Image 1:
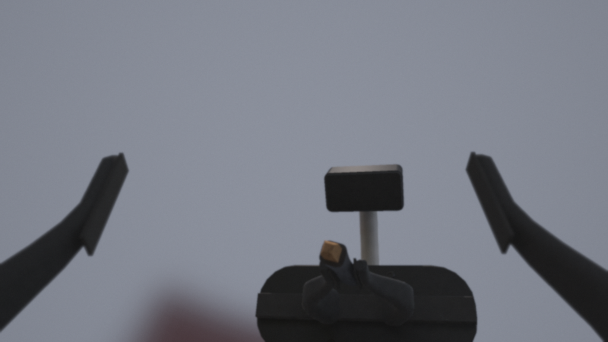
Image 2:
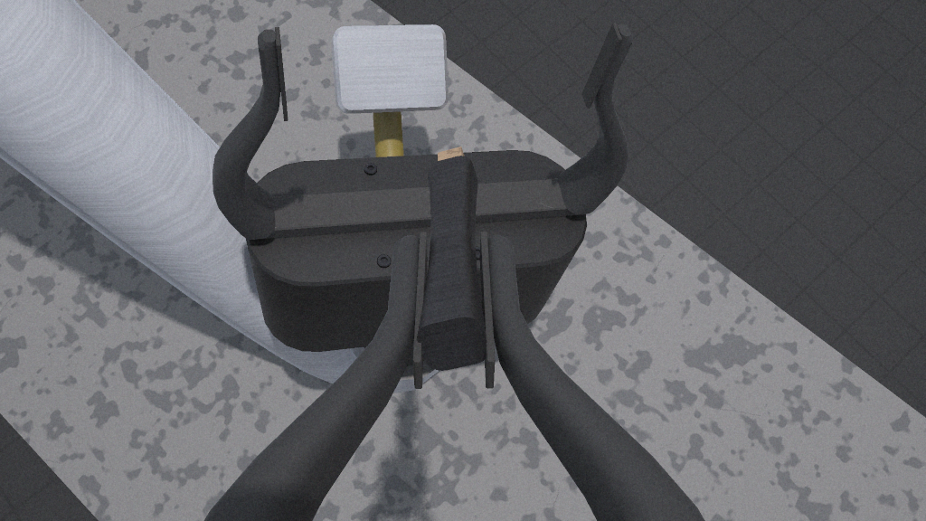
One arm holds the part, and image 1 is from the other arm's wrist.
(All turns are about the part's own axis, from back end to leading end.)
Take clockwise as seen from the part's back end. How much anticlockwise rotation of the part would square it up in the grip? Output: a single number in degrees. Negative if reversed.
-15.7

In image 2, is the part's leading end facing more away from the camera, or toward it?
Away

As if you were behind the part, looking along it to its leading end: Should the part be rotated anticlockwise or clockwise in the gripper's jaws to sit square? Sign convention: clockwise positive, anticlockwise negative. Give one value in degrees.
15.7

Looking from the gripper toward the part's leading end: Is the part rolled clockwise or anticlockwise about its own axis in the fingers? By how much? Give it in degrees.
15.7 degrees anticlockwise

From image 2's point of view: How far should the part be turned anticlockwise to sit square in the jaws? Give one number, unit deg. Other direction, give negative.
-15.7
